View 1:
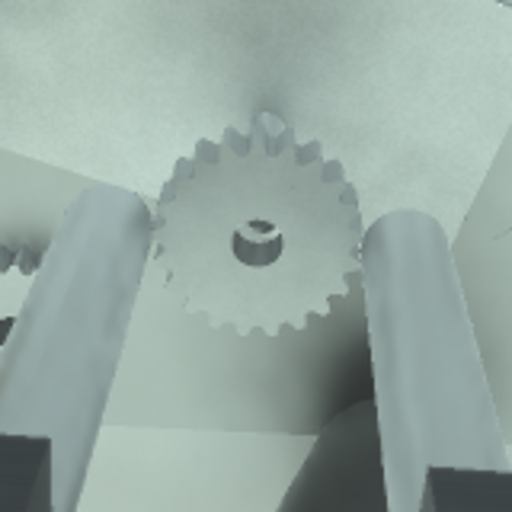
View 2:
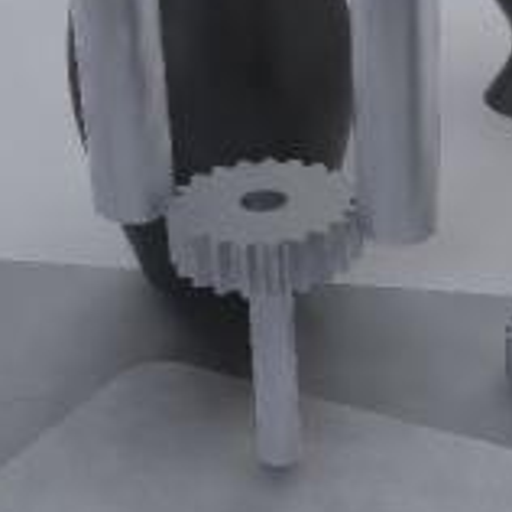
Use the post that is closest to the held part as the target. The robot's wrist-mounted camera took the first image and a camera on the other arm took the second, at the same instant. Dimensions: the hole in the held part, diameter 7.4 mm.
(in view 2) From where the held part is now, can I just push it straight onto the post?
Yes. It's lined up and straight, so push it straight on.
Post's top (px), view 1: (258, 217)
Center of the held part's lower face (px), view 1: (259, 220)
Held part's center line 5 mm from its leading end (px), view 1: (258, 233)
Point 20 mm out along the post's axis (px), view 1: (253, 280)
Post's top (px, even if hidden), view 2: (267, 253)
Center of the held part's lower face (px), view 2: (267, 249)
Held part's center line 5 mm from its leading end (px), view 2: (265, 221)
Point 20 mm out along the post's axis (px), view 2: (260, 134)
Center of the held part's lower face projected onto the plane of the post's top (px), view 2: (267, 253)
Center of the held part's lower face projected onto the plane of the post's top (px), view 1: (259, 218)
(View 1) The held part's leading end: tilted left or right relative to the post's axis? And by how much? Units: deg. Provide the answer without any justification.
0 degrees
